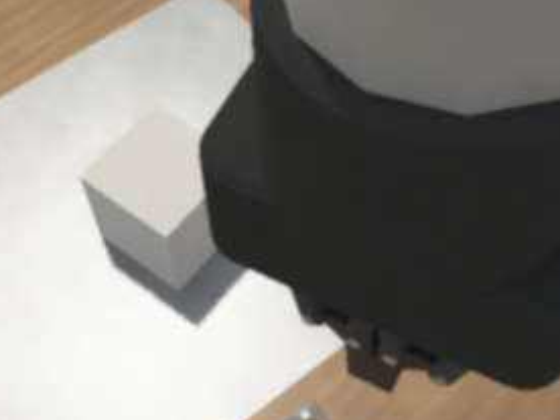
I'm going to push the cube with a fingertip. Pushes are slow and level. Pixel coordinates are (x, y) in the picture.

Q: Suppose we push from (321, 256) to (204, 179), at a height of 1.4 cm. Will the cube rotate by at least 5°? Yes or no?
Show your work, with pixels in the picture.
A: In the picture, it goes mostly left.
The center of mass is at (167, 197). Projected to the push's height, it's at (170, 211).
The push's line passes above the center of mass.
Pushing left, above the center of mass, turns it counterclockwise.
Answer: Yes
